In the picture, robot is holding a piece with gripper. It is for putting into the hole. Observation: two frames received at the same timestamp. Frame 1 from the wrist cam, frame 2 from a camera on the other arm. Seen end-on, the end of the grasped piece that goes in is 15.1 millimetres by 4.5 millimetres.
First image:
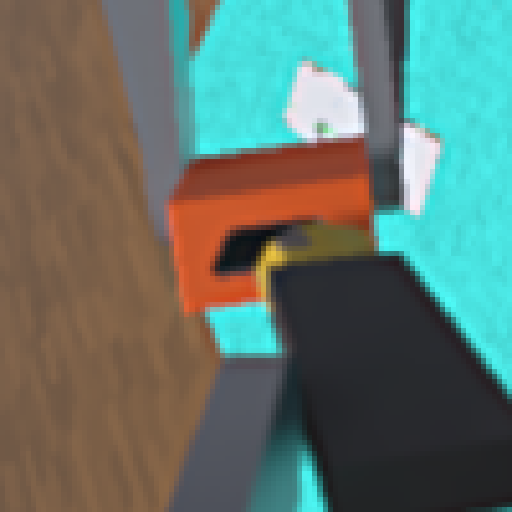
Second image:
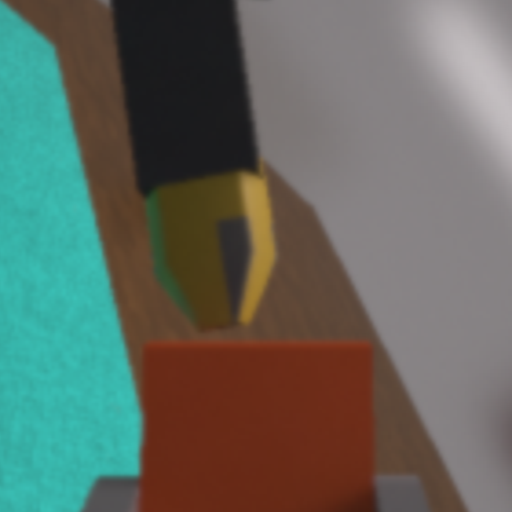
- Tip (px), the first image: [310, 231]
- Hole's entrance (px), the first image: [277, 246]
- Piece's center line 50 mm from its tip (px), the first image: [406, 420]
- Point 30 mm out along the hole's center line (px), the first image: [264, 336]
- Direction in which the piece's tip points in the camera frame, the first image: [-0.28, -0.20, 0.94]
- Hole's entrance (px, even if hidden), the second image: [260, 350]
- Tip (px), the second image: [222, 326]
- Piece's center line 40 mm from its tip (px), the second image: [178, 23]
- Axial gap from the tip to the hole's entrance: 2.5 mm
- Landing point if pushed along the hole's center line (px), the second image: [222, 347]
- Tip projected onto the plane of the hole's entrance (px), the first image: [310, 225]

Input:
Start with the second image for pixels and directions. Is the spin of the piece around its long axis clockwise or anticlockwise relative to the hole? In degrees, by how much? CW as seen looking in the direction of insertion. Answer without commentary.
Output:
Clockwise, 5°

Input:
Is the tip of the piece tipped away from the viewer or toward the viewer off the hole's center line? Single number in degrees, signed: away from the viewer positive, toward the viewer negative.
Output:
-4

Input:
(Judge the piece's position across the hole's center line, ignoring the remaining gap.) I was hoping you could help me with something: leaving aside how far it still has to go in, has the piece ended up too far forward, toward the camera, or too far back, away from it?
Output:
forward

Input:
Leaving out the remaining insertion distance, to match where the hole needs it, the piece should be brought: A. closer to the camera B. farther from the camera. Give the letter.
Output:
B

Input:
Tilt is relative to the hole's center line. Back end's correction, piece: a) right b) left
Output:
a

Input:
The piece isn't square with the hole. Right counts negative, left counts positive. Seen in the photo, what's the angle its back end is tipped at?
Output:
9°
